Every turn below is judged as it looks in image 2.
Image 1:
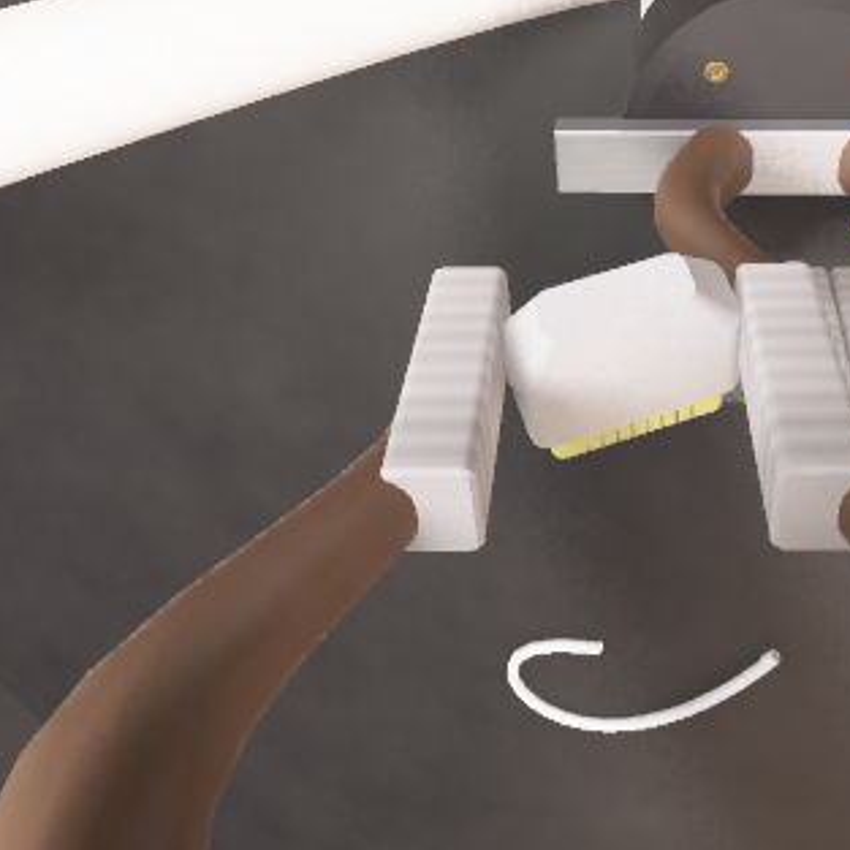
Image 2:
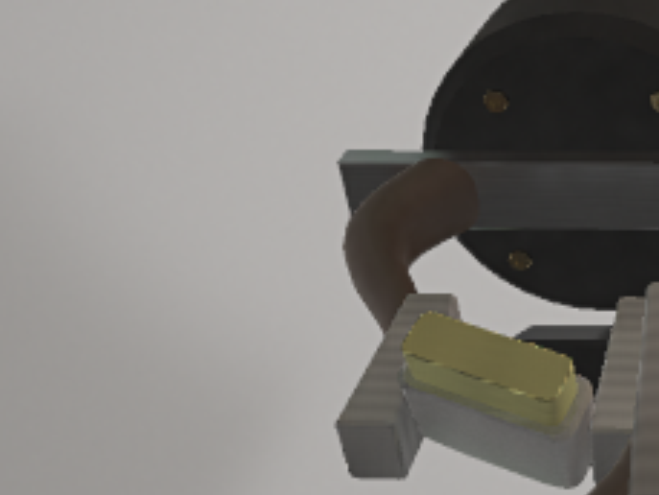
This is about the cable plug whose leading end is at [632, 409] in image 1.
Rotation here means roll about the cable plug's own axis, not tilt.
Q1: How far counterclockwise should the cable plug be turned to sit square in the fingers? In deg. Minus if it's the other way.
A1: +16
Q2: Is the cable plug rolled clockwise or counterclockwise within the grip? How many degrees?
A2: 16 deg clockwise
